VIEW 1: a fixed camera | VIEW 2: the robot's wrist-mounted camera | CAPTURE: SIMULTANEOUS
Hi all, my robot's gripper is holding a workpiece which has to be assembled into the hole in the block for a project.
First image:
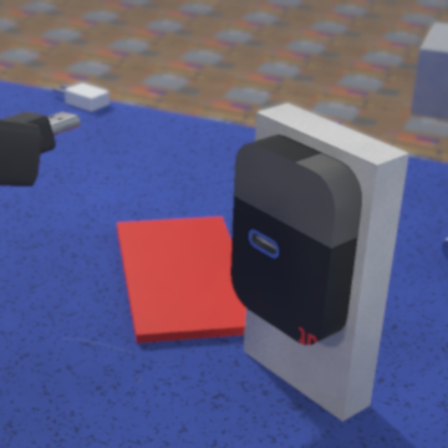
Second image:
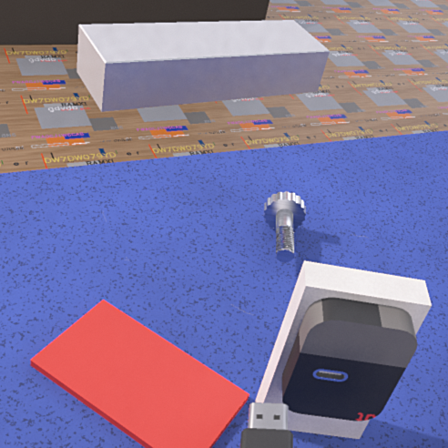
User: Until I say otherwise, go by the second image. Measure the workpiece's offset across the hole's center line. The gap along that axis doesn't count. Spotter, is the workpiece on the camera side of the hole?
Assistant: Yes
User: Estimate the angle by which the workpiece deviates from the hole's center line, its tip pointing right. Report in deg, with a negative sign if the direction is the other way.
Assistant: 3
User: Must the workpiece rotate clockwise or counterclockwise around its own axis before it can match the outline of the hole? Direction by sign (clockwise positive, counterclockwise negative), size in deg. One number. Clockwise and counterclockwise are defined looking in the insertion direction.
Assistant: 12
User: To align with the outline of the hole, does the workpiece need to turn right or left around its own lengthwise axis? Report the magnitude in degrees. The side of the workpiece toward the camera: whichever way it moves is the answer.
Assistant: 12° right
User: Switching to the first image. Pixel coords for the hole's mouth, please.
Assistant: (263, 243)
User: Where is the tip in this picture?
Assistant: (71, 119)
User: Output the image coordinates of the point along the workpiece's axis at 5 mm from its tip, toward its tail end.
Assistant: (50, 126)
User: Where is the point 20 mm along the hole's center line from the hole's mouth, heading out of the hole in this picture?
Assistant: (195, 271)
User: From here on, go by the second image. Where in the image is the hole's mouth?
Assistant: (330, 375)
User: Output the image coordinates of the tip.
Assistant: (268, 405)
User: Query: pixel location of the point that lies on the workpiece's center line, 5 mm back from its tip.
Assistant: (267, 427)
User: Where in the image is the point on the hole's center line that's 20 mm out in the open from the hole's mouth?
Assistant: (336, 438)
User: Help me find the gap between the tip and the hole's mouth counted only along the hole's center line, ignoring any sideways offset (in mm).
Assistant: 33.8
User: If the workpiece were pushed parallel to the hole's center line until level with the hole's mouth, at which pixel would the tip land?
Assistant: (268, 290)
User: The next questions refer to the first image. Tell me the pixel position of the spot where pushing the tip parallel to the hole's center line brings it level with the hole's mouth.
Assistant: (197, 86)
